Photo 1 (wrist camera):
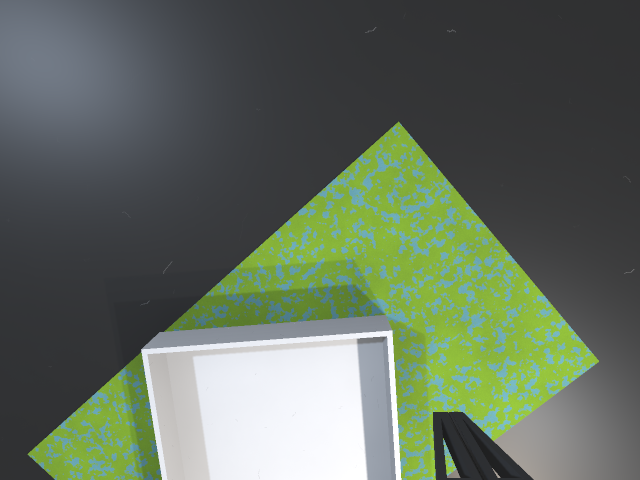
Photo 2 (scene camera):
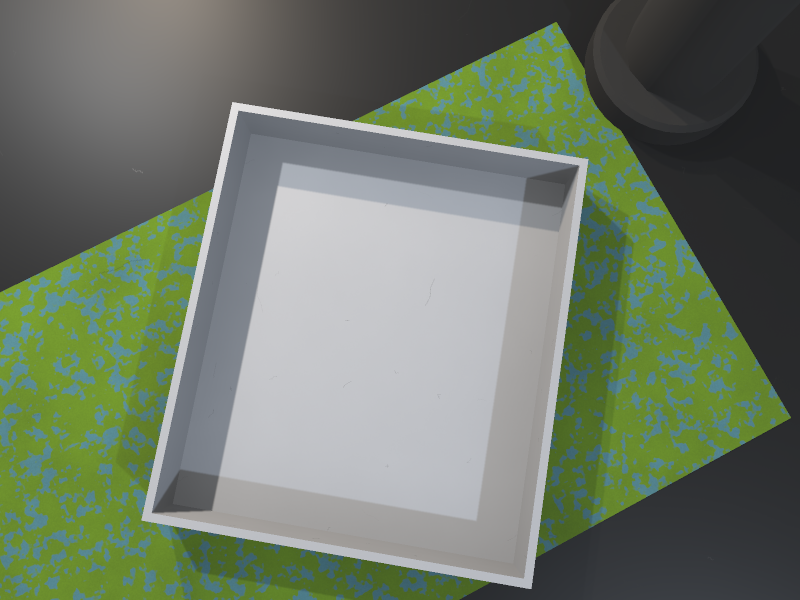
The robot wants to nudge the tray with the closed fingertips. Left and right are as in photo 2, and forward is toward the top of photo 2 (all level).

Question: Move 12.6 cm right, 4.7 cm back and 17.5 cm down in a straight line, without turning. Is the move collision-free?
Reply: Yes
